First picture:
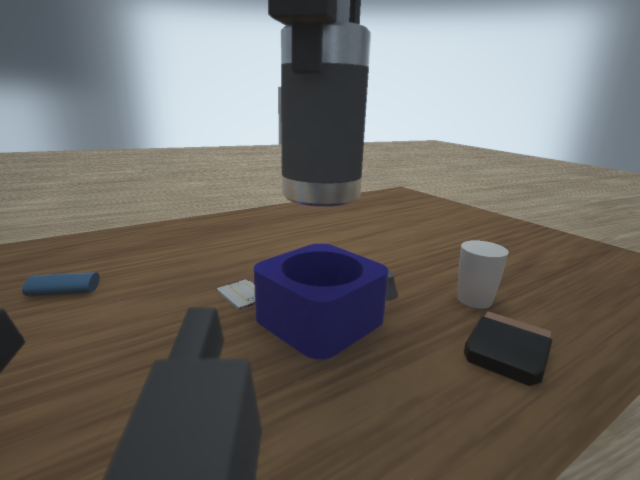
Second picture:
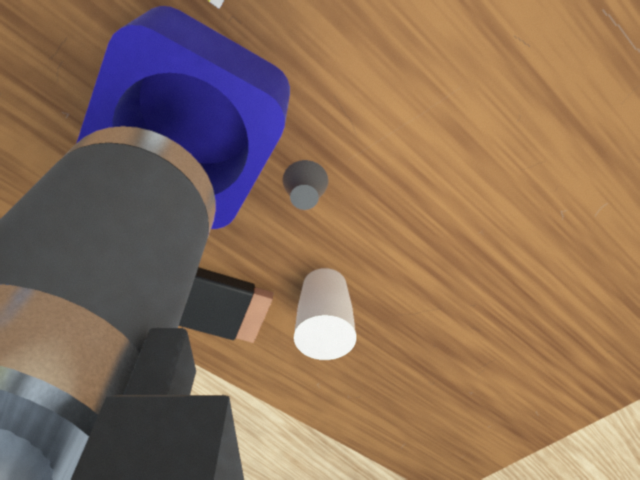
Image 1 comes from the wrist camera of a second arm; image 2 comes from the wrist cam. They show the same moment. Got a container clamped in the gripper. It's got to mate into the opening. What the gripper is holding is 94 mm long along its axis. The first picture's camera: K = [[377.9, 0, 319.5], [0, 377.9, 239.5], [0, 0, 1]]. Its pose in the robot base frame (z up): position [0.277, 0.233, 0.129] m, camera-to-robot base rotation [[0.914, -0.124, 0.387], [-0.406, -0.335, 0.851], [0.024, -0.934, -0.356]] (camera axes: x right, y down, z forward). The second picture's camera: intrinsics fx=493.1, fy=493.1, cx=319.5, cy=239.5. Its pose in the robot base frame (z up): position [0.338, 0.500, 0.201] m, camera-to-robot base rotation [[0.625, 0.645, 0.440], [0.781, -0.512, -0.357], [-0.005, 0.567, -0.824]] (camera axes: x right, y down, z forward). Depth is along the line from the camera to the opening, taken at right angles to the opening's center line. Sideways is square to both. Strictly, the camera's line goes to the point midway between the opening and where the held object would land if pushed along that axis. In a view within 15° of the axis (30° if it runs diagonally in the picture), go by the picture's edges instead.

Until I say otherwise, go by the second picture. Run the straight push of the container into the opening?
Yes. It's lined up and straight, so slide it straight in.
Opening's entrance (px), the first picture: (322, 267)
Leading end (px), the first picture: (321, 196)
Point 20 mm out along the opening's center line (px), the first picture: (323, 235)
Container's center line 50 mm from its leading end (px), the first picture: (323, 99)
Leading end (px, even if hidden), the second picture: (142, 194)
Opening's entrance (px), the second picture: (181, 140)
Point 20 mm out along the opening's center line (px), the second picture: (166, 165)
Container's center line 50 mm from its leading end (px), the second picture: (68, 316)
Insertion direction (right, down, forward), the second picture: [0.01, -0.57, 0.82]
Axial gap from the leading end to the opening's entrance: 42.5 mm
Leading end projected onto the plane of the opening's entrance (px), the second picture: (178, 136)
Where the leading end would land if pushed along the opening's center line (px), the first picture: (319, 267)

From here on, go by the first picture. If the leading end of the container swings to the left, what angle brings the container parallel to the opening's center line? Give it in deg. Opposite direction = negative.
0
